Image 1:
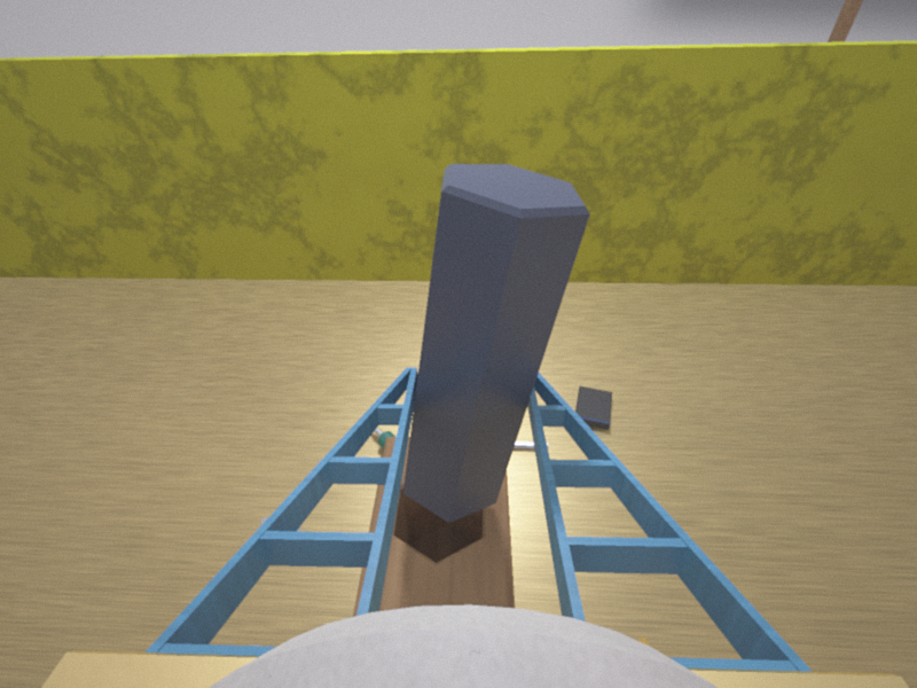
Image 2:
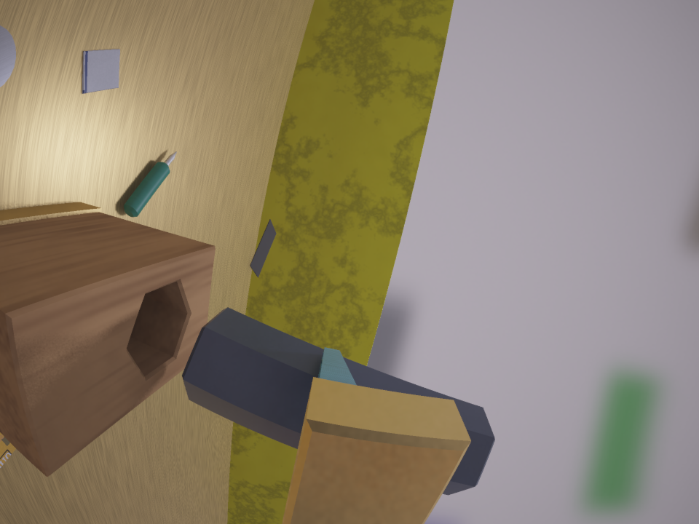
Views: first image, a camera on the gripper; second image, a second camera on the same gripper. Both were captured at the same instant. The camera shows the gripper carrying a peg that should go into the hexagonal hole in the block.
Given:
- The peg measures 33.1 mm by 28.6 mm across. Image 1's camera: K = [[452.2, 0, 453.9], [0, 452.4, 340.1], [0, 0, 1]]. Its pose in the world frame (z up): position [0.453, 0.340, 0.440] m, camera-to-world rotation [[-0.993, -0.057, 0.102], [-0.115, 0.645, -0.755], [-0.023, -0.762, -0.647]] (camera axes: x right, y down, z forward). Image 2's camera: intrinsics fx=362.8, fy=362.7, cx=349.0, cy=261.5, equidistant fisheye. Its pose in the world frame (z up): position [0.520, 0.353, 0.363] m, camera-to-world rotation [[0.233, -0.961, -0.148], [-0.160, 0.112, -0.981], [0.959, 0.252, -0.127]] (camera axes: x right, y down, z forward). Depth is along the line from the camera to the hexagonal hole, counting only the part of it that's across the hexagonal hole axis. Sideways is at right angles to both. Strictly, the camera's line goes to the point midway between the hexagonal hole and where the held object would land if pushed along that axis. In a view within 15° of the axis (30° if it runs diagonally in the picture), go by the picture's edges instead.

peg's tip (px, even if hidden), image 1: [450, 478]
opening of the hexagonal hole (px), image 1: [439, 511]
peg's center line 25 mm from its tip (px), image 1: [462, 423]
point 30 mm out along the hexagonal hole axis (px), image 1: [435, 458]
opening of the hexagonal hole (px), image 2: [162, 329]
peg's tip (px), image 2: [204, 352]
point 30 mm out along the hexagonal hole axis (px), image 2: [242, 361]
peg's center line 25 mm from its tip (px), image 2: [275, 385]
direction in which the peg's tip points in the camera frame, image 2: [-0.92, -0.38, 0.00]
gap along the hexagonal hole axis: 15.1 mm
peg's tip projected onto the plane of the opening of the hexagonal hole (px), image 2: [167, 336]
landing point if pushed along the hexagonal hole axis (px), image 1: [451, 503]
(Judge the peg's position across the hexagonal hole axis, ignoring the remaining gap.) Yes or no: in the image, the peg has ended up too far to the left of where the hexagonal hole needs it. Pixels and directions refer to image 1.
No
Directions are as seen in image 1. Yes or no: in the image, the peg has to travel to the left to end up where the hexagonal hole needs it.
Yes
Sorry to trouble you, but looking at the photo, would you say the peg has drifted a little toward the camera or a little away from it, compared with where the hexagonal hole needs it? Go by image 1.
away
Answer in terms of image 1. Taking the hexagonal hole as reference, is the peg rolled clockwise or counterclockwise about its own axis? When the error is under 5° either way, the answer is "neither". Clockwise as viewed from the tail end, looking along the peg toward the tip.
neither
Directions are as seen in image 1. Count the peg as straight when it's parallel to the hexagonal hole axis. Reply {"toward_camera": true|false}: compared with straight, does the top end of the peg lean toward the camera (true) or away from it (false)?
{"toward_camera": false}
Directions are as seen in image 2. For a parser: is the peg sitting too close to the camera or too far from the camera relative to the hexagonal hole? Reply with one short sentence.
It is too far from the camera.
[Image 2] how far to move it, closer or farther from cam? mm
closer, 4.7 mm
